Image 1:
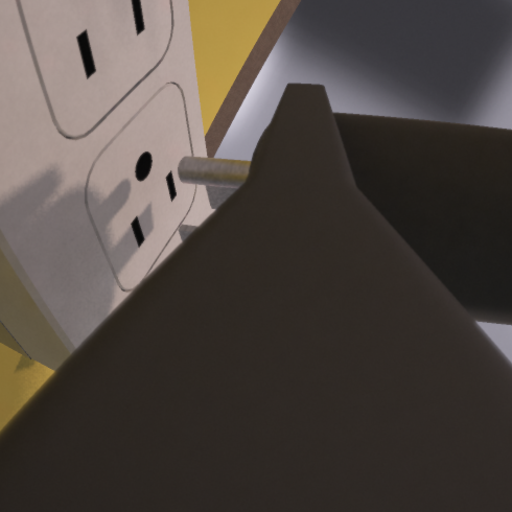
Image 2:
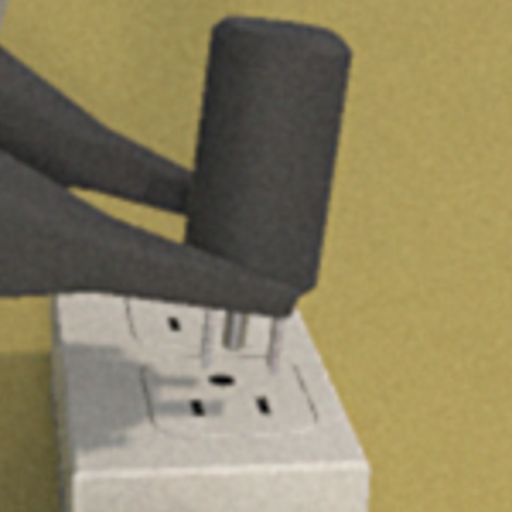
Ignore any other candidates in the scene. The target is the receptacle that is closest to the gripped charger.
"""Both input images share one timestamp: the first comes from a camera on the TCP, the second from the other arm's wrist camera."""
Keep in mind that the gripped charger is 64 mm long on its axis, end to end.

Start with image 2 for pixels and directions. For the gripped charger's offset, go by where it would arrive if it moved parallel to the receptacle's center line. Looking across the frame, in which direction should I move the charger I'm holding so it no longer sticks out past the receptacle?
To the left.

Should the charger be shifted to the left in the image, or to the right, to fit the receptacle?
It should be shifted to the left.

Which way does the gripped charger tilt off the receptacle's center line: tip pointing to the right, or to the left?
left

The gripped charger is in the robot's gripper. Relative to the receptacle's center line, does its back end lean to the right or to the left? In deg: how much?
6° right

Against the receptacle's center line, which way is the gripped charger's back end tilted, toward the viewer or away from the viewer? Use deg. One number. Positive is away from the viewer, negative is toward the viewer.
8

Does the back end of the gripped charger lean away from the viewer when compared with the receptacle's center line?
yes

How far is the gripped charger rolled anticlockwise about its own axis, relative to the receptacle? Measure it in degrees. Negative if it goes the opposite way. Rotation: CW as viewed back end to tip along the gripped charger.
-4

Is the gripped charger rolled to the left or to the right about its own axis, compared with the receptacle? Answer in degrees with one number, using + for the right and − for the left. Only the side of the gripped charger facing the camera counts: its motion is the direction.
-4
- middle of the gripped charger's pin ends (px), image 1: (189, 194)
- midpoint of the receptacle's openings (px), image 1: (149, 189)
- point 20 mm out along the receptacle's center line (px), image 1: (246, 219)
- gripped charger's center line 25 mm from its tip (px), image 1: (323, 209)
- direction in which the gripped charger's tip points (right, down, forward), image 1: [-0.98, -0.11, 0.16]
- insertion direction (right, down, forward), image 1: [-0.95, -0.28, 0.15]
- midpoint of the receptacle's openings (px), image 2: (226, 394)
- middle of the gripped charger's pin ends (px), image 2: (235, 357)
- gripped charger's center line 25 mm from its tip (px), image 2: (253, 231)
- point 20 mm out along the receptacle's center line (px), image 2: (229, 299)
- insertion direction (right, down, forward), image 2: [-0.01, 0.93, 0.36]
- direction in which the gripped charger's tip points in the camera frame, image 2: [-0.12, 0.97, 0.23]
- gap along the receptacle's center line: 7.8 mm
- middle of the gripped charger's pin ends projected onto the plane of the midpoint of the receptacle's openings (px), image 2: (234, 393)
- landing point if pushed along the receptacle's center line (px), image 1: (154, 184)
